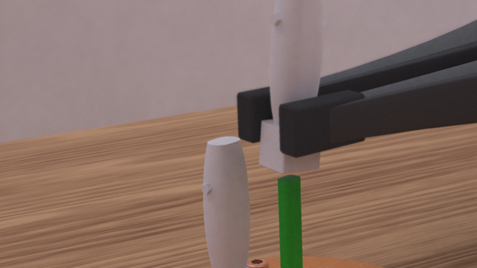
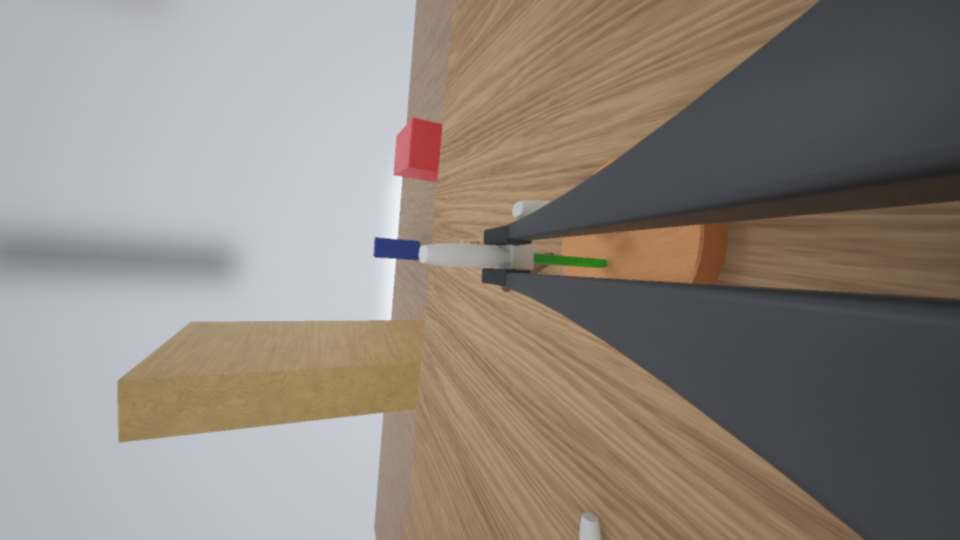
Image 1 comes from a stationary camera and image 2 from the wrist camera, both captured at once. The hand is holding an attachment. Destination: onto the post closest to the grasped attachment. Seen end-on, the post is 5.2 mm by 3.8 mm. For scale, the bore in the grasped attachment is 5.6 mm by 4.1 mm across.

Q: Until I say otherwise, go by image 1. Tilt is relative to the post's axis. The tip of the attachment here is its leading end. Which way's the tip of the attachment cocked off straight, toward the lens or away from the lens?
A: Toward

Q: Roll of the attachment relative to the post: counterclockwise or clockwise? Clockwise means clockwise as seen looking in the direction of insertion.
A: clockwise

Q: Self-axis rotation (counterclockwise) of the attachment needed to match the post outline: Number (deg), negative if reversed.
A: 11

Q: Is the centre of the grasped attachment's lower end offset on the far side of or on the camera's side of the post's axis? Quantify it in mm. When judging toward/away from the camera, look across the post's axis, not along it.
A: 0.1 mm to the far side

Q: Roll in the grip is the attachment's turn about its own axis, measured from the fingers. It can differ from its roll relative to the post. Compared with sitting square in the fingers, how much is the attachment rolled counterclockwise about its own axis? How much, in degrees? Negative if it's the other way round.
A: 0
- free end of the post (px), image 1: [288, 178]
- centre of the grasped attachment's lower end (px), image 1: [289, 167]
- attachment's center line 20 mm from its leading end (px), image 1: [295, 78]
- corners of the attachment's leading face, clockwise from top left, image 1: [257, 164], [294, 159], [320, 169], [282, 175]
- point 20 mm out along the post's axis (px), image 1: [286, 90]
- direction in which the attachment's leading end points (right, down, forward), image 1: [-0.05, 0.97, 0.23]
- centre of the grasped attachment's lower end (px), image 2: [526, 257]
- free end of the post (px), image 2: [531, 258]
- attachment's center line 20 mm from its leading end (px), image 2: [482, 256]
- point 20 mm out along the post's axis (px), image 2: [486, 255]
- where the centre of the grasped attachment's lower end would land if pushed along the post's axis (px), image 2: [531, 258]
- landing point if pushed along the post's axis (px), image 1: [289, 178]
